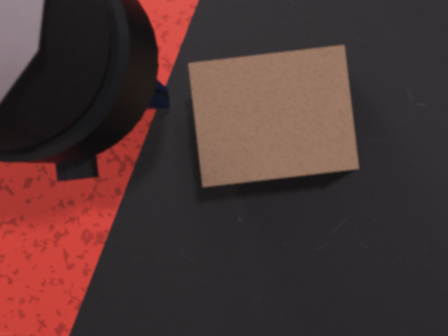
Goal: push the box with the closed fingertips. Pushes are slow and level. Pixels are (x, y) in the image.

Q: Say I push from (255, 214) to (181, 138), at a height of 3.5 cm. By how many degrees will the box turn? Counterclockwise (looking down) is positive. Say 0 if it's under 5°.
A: -32
